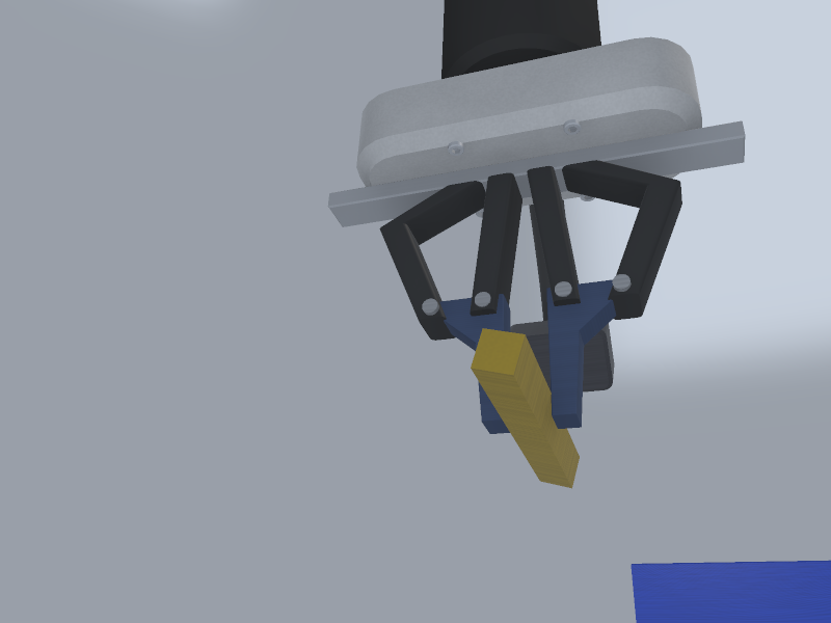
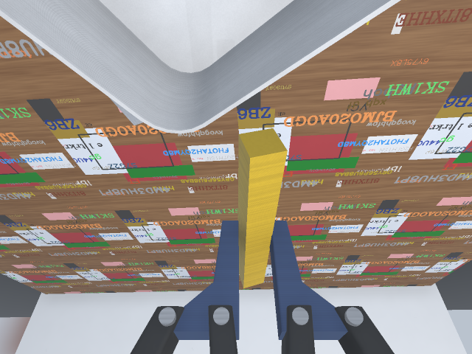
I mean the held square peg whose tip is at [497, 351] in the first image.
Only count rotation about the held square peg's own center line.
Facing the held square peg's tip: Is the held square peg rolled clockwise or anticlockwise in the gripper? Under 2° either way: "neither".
Clockwise
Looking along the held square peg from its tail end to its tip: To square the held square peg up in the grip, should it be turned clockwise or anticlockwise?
Clockwise
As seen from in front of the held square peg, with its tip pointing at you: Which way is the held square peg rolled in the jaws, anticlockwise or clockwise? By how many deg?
Clockwise, 16°
